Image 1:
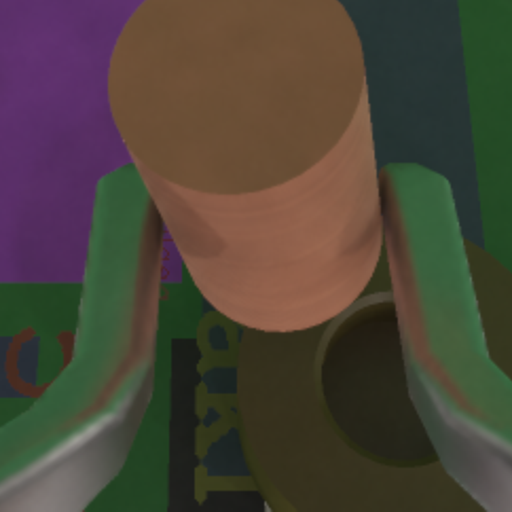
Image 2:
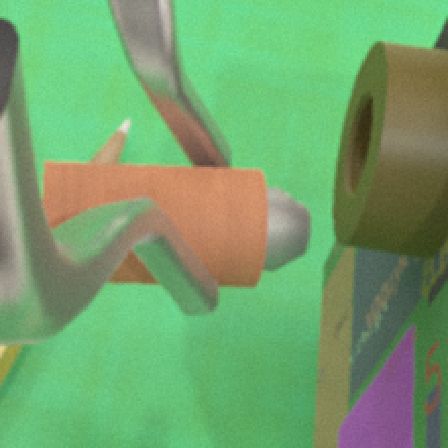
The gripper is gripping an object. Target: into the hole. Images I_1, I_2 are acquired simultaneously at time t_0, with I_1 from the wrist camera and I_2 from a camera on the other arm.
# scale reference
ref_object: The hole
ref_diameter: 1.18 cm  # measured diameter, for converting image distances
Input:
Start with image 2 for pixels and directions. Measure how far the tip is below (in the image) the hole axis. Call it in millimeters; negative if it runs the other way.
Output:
11.3
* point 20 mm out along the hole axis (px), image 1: (432, 296)

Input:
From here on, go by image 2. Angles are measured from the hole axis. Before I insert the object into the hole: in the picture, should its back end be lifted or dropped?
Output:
Lifted
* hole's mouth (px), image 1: (399, 376)
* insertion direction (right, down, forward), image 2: [0.99, 0.15, -0.02]

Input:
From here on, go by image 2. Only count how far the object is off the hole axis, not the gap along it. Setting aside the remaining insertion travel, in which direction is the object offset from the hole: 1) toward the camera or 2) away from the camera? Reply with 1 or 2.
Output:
2

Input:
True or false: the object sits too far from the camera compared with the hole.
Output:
True
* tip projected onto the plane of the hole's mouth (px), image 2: (338, 235)
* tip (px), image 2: (304, 230)
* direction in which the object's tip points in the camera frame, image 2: [1.00, 0.03, 0.04]
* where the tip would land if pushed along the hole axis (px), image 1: (287, 274)
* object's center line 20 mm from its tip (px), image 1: (259, 155)
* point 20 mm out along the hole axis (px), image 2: (193, 120)
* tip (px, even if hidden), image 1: (289, 257)

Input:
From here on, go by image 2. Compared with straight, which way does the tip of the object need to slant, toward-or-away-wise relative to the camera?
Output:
Toward the camera

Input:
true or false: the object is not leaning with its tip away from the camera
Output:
false
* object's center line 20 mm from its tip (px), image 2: (143, 224)
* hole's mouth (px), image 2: (358, 144)
